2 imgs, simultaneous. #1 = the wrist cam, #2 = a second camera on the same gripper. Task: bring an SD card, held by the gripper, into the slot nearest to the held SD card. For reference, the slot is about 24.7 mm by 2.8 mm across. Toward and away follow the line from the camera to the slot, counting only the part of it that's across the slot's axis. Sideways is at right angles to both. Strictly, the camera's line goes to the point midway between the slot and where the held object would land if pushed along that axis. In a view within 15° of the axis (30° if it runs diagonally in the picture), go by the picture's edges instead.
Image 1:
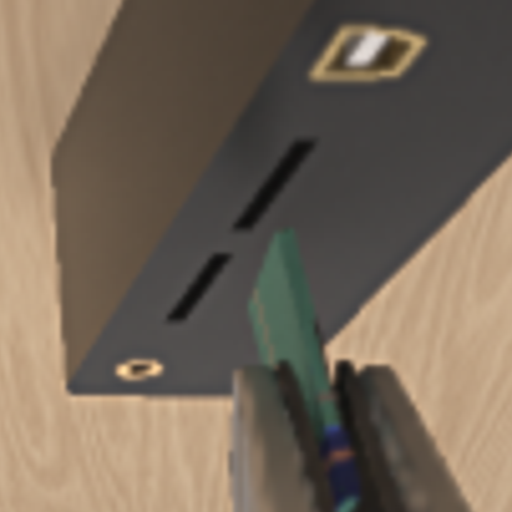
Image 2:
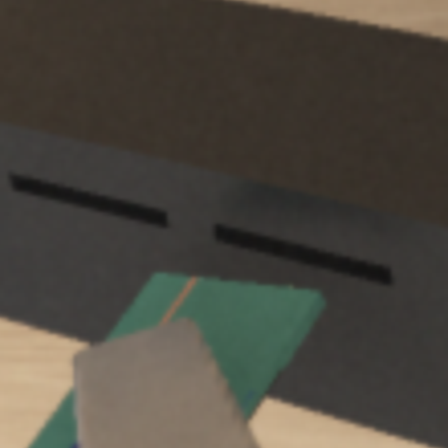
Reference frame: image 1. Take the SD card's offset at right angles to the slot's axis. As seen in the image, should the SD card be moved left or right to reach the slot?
Right
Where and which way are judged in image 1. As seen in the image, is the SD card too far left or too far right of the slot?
Too far left
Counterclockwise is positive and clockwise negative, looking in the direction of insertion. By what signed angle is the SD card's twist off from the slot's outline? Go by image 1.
+11°
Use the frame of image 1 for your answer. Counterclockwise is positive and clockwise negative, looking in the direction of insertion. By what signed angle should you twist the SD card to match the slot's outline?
-11°
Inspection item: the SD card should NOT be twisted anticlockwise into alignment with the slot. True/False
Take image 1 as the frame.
True
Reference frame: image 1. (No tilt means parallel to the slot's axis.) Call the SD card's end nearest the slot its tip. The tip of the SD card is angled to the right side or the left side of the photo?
It is angled to the left side.
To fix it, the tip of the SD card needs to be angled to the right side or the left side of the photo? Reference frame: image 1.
It needs to be angled to the right side.
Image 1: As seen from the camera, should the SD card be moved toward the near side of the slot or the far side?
near
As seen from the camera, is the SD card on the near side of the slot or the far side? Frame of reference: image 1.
far
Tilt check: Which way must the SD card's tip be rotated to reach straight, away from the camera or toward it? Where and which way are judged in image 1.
The tip must be rotated 3° away from the camera.
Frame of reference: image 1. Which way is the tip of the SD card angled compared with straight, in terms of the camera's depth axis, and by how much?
Toward the camera, 3°
